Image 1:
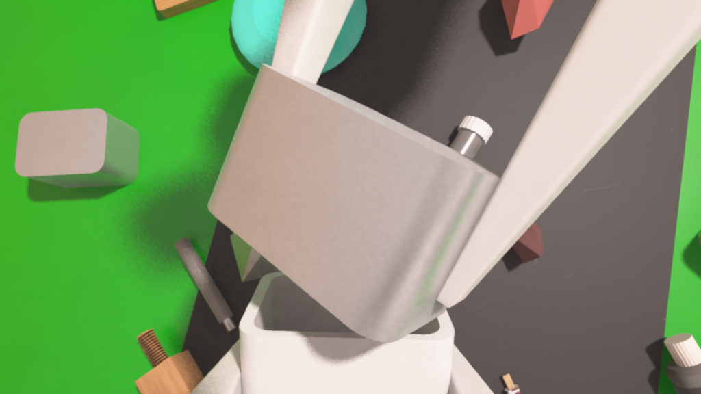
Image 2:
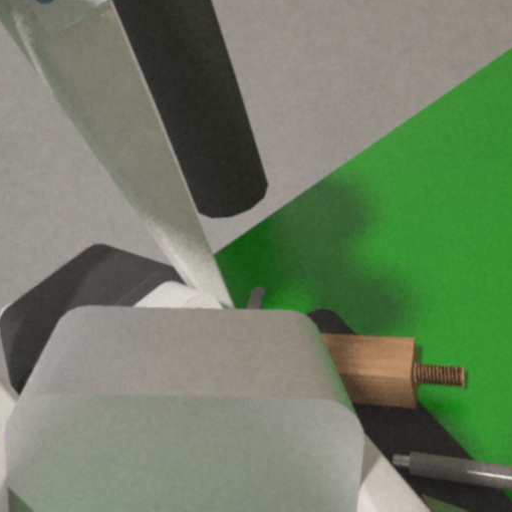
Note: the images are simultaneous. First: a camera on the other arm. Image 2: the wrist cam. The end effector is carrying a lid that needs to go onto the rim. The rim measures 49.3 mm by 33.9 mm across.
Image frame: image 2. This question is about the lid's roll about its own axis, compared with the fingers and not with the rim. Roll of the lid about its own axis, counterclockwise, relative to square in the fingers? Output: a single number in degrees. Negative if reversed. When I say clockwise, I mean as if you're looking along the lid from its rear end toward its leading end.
0
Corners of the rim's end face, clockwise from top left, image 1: (264, 271), (432, 275), (459, 340), (234, 335)
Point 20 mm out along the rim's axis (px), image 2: (192, 440)

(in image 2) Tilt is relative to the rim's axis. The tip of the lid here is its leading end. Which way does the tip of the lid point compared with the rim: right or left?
Right

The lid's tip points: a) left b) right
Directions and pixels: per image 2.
b

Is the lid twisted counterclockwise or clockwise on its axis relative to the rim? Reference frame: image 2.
Clockwise
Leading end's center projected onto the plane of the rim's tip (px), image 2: (166, 376)
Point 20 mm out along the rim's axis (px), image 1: (349, 226)
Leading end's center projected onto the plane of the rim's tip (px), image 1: (327, 311)
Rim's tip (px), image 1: (347, 300)
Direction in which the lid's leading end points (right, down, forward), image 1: [-0.41, 0.88, 0.23]
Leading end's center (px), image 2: (186, 394)
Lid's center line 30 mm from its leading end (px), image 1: (382, 140)

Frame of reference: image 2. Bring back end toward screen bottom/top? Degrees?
Toward screen top, 13°

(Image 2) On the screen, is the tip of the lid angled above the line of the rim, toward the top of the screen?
Yes
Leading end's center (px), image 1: (328, 256)

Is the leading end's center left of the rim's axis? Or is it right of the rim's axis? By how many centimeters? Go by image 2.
Right, 0.05 cm
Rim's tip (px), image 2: (164, 409)
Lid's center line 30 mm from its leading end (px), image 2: (184, 490)

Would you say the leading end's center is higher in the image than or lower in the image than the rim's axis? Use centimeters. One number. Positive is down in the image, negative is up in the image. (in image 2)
-0.76
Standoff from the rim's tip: 1.45 cm

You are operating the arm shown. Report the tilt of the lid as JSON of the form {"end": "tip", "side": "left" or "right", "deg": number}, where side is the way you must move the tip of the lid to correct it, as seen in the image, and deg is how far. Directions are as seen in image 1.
{"end": "tip", "side": "right", "deg": 23}

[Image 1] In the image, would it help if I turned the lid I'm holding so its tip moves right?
Yes
